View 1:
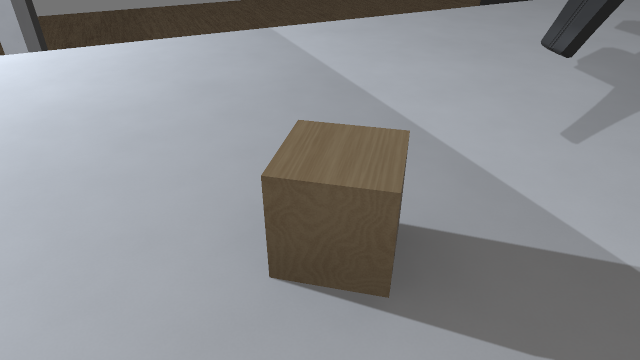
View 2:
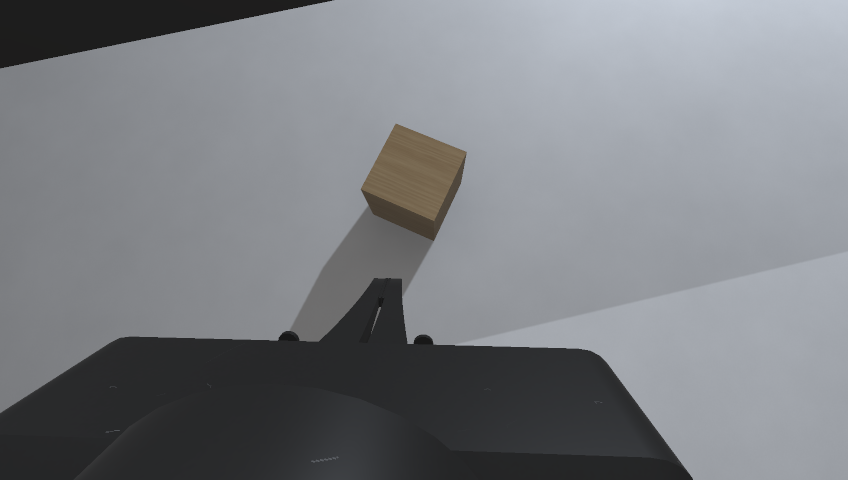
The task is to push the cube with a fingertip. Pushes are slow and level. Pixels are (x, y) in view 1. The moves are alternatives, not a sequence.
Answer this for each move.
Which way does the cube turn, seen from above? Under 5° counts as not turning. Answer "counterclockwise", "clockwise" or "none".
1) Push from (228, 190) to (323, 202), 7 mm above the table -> clockwise
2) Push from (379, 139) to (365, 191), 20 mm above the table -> clockwise
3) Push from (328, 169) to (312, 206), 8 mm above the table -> counterclockwise
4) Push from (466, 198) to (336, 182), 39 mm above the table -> clockwise
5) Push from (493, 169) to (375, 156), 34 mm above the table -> counterclockwise
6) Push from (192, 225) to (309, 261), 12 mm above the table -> counterclockwise
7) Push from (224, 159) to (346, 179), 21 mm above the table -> clockwise
